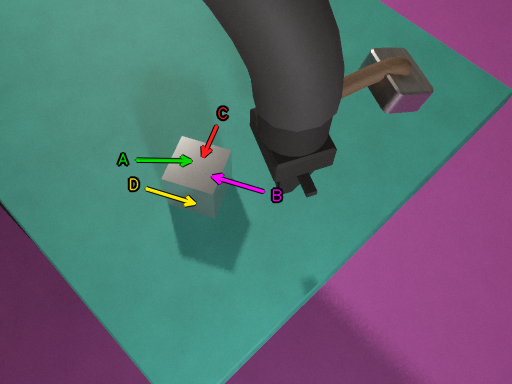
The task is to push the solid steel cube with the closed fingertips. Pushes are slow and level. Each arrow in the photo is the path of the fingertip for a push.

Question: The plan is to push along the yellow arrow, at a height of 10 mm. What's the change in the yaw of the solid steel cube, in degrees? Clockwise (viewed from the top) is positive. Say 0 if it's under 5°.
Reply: -49
